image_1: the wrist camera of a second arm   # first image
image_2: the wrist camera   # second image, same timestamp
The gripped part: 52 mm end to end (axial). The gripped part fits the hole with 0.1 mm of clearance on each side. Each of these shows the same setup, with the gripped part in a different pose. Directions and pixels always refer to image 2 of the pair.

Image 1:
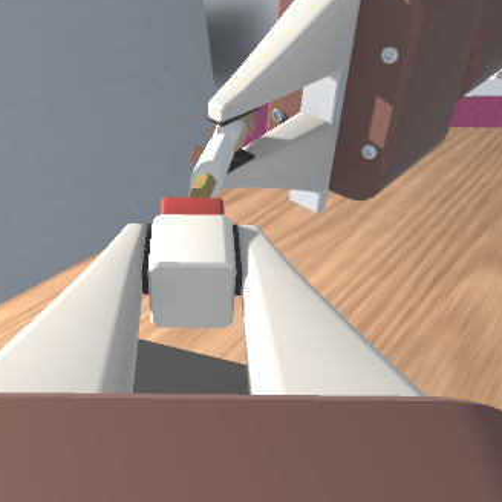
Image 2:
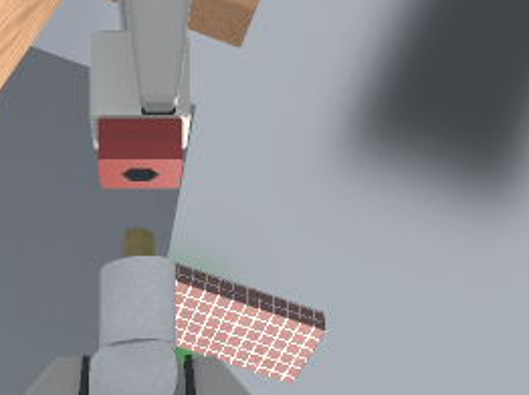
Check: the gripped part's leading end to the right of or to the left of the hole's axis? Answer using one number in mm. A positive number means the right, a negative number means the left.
-0.5

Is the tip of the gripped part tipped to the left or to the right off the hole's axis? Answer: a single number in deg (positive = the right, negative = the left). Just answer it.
0

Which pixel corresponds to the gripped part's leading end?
(137, 235)

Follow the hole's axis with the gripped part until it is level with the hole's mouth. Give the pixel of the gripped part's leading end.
(137, 171)

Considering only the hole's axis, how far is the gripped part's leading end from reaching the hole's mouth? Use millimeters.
12.0 mm

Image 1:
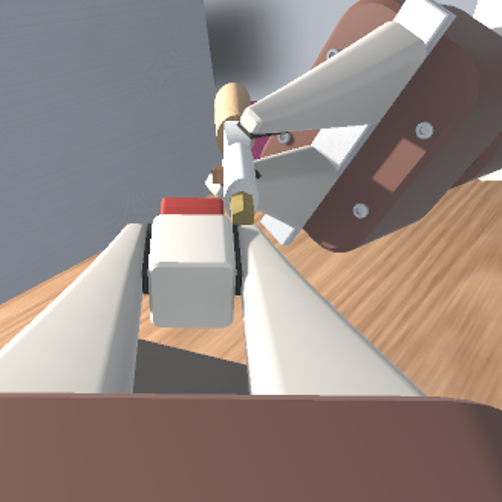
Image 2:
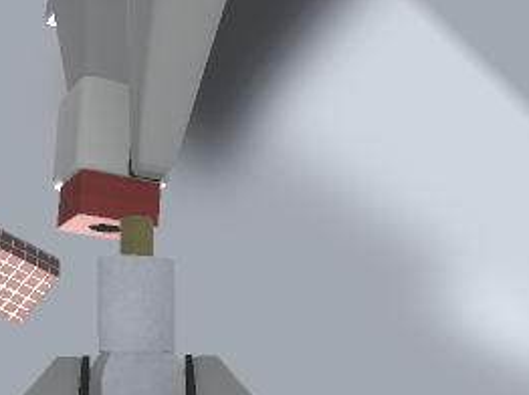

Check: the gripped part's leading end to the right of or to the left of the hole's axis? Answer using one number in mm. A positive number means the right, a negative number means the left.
5.0

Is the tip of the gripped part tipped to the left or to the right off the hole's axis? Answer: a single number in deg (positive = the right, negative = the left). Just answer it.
-4

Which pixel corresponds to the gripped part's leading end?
(136, 219)

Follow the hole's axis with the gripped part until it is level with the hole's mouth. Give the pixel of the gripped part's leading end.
(136, 216)

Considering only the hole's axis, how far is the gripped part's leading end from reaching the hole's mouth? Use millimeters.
0.6 mm

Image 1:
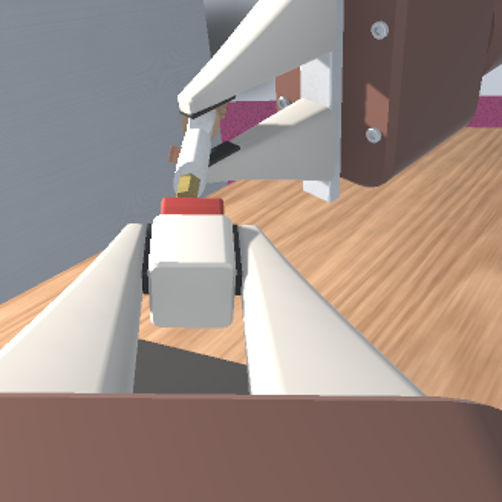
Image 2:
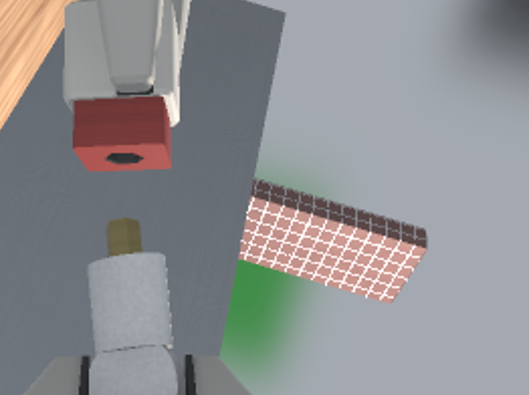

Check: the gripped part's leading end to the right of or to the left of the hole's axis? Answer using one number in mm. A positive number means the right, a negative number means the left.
-0.3

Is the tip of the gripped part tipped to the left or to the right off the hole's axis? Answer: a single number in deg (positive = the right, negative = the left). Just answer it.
-5

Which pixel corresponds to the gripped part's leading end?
(122, 223)

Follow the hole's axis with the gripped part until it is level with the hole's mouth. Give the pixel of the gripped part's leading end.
(122, 161)

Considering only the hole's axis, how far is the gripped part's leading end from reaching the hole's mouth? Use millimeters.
10.7 mm

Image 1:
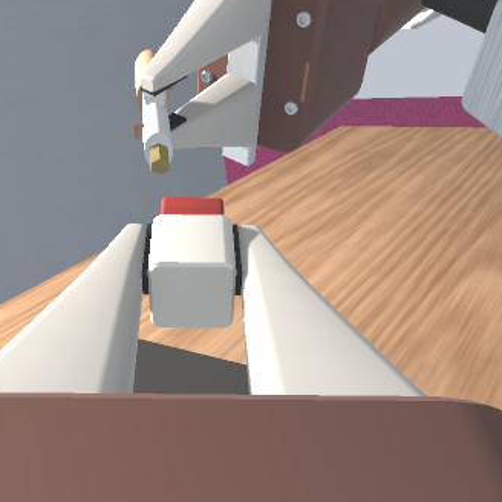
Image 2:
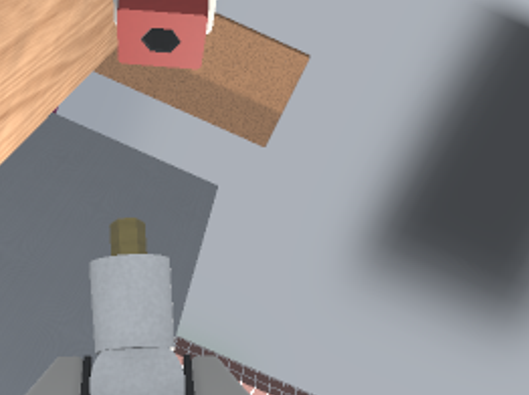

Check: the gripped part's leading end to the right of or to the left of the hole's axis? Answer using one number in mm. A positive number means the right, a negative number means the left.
-2.8

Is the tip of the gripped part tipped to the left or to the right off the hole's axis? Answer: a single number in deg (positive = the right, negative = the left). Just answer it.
-9

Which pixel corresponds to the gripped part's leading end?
(127, 222)

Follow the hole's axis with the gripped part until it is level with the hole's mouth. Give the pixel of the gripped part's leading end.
(141, 72)

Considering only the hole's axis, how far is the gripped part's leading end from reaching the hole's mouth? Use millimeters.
30.0 mm

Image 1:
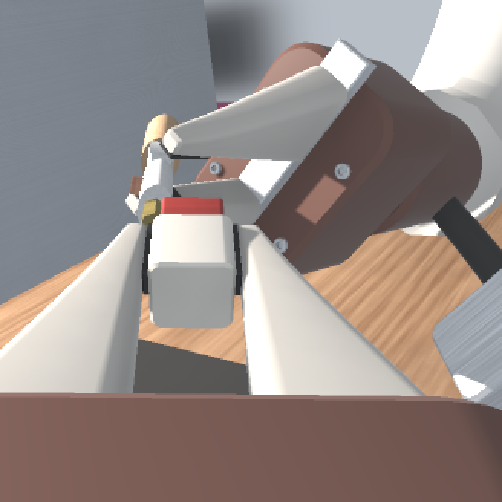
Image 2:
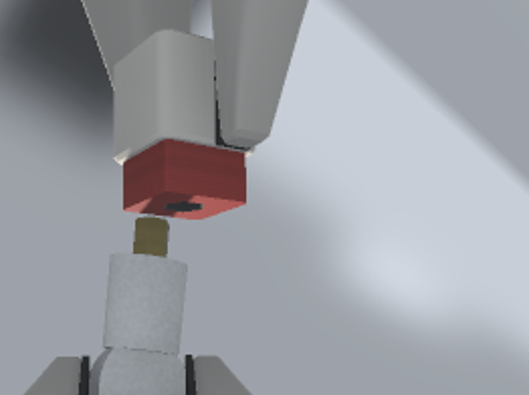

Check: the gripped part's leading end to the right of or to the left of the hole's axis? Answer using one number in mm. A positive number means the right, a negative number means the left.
-5.0

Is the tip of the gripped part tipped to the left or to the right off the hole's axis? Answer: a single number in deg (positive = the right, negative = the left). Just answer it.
5

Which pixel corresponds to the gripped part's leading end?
(152, 221)

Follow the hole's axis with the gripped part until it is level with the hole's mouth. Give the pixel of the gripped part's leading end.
(152, 218)

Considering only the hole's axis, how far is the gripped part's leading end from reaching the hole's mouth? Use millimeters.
0.4 mm

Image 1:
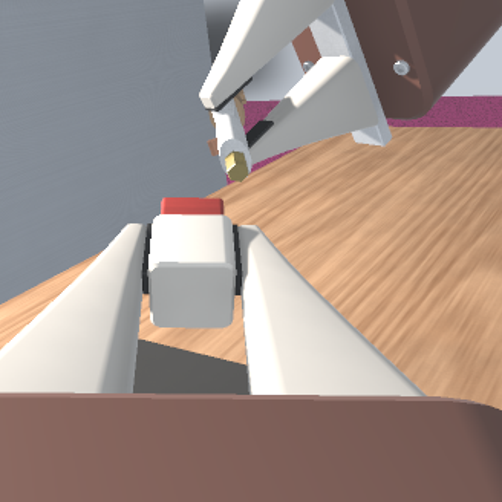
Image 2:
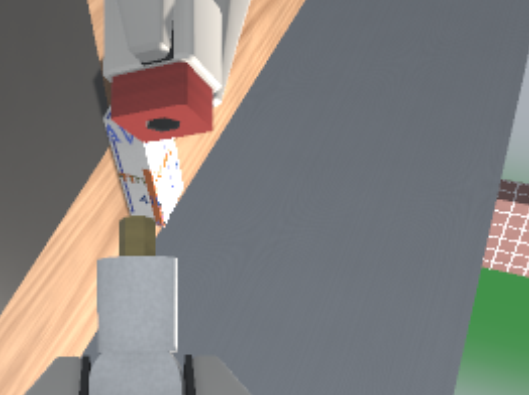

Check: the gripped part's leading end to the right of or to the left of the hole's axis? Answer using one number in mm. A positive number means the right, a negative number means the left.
-4.4

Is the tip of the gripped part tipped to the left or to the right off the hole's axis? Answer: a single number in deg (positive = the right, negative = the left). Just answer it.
-1

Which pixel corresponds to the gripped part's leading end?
(137, 219)

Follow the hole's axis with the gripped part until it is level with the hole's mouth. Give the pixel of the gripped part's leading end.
(137, 99)

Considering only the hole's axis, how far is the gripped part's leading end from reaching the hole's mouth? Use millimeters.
20.6 mm
